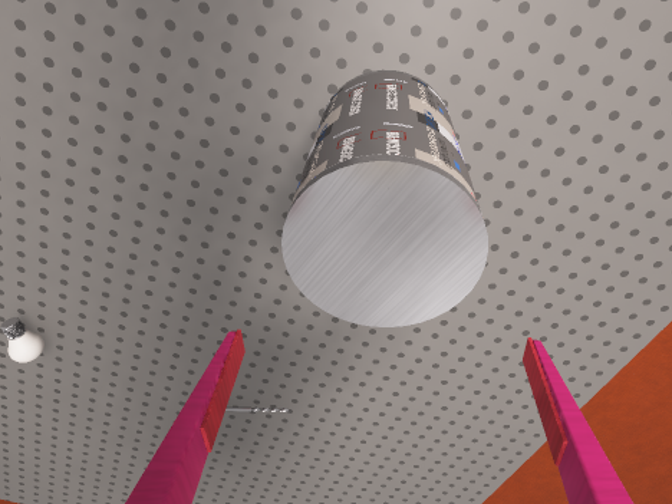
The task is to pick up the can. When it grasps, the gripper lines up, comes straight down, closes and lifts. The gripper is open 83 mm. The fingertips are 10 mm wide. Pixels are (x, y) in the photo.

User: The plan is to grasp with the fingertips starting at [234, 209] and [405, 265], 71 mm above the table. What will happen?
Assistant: A finger hits the can on the way in.
